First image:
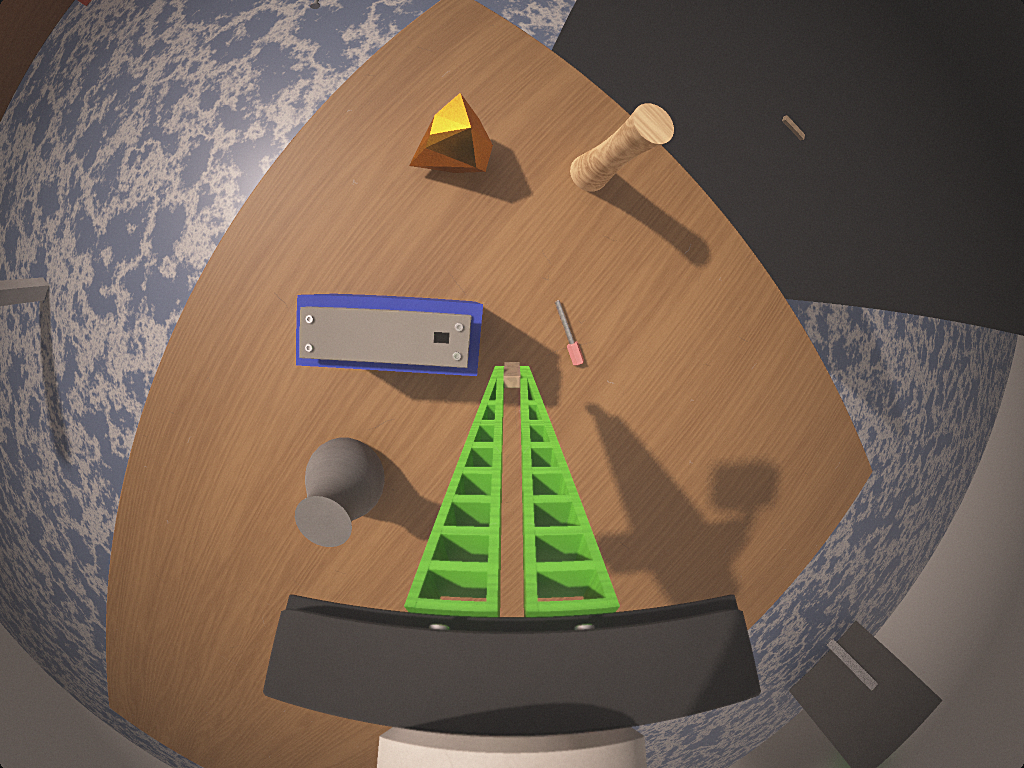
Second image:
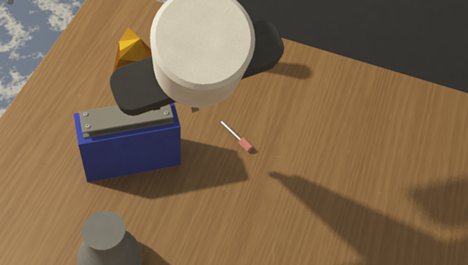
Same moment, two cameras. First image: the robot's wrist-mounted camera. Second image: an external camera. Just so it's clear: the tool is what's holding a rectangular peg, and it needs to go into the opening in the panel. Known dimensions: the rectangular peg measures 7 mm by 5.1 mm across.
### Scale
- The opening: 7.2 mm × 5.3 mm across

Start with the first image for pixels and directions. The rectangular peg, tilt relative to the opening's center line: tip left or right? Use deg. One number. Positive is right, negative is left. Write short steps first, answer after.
Tip at [511, 367]
20 mm back along its center line: [511, 376]
If it were straight, that would be at [519, 375]
The difference has a component of 7.0 px left
At about 2.31 px/mm, that's 7.0 / 2.31 = 3.0 mm
Its back end leans asin(3.0 / 20) = 9° that way, so its tip points right
So: 9
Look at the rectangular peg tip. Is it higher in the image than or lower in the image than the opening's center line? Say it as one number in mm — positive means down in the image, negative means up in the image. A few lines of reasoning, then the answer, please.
Tip at [511, 367], opening at [441, 337]
Gap along the axis ≈ 2.0 mm
Pushed straight in, it lands at [511, 366]
Its miss has a component of 30.4 px down in the image
Scale that way ≈ 2.09 px/mm
Offset = 30.4 / 2.09 = 14.5 mm
So: 14.5
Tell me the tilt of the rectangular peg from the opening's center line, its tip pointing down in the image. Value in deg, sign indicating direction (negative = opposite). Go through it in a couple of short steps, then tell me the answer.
Tip at [511, 367]
20 mm back along its center line: [511, 376]
If it were straight, that would be at [519, 375]
The difference has a component of 1.2 px down in the image
At about 2.29 px/mm, that's 1.2 / 2.29 = 0.5 mm
Its back end leans asin(0.5 / 20) = 1° that way, so its tip points up in the image
So: -1
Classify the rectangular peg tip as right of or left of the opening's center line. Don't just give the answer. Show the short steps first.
Tip at [511, 367], opening at [441, 337]
Gap along the axis ≈ 2.0 mm
Pushed straight in, it lands at [511, 366]
Its miss has a component of 69.6 px right
Scale that way ≈ 2.11 px/mm
Offset = 69.6 / 2.11 = 33.0 mm
So: right
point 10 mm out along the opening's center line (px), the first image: [441, 340]
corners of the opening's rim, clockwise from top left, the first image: [434, 331], [449, 332], [448, 343], [433, 342]
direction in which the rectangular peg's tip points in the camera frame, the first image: [0.00, -0.25, 0.97]
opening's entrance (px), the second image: [156, 107]
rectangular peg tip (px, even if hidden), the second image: [194, 109]
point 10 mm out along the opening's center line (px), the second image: [156, 101]
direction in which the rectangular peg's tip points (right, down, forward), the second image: [0.06, 0.51, 0.86]
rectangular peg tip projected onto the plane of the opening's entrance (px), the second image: [194, 111]
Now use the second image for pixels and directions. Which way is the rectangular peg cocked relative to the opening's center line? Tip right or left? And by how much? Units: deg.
Hard to tell from this view: probably between 8° left and 23° right. A closer look or another angle would help.
